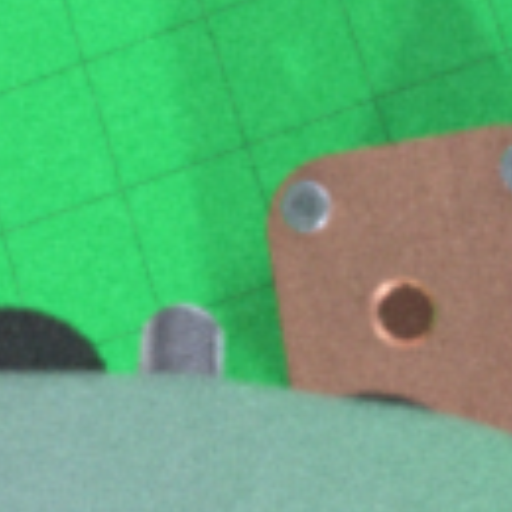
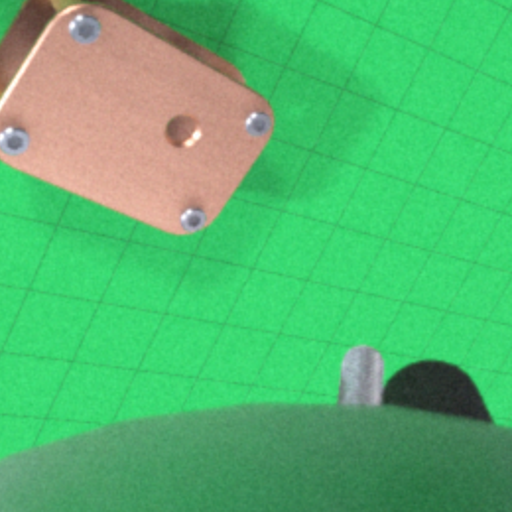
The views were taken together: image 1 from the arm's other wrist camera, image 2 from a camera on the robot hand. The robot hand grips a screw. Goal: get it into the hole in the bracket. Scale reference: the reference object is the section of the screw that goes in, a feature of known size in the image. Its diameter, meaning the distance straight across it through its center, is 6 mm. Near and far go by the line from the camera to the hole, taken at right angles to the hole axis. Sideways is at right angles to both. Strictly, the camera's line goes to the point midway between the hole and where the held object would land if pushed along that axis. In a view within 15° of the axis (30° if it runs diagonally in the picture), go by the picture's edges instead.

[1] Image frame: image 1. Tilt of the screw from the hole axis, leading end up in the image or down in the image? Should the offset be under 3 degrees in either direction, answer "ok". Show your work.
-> Leading end at (182, 338)
10 mm back along its center line: (176, 416)
If it were straight, that would be at (137, 345)
The difference has a component of 71.6 px down in the image
At about 15.27 px/mm, that's 71.6 / 15.27 = 4.7 mm
Its tail end leans asin(4.7 / 10) = 28° that way, so its leading end points up in the image
=> Up
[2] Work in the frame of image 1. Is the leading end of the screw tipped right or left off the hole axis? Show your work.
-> Leading end at (182, 338)
10 mm back along its center line: (176, 416)
If it were straight, that would be at (137, 345)
The difference has a component of 32.5 px right
At about 14.21 px/mm, that's 32.5 / 14.21 = 2.3 mm
Its tail end leans asin(2.3 / 10) = 13° that way, so its leading end points left
=> Left
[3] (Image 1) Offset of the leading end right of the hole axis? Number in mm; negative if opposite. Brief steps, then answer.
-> Leading end at (182, 338), hole at (404, 312)
Gap along the axis ≈ 79.6 mm
Pushed straight in, it lands at (399, 304)
Its miss has a component of 4.6 px left
Scale that way ≈ 8.91 px/mm
Offset = 4.6 / 8.91 = 0.5 mm
=> -0.5
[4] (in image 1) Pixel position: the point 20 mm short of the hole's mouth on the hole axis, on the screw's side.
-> (365, 319)
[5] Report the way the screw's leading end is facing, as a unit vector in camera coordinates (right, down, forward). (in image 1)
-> [0.03, -0.34, 0.94]
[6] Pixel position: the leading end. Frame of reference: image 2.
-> (363, 362)
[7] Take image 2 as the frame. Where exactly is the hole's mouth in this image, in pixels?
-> (182, 130)
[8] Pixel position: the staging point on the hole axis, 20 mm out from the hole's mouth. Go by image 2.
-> (215, 174)
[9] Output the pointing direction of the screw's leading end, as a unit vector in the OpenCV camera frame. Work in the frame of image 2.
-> [0.03, -0.34, 0.94]
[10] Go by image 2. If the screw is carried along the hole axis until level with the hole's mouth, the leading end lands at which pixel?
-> (187, 131)
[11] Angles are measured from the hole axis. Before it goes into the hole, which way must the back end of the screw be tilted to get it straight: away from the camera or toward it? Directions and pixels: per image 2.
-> The back end must be tilted 25° away from the camera.
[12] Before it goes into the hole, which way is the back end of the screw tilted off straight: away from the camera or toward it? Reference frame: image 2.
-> The back end is tilted 25° toward the camera.
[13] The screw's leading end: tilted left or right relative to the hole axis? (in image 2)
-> Right
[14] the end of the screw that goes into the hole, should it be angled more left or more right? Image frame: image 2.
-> left
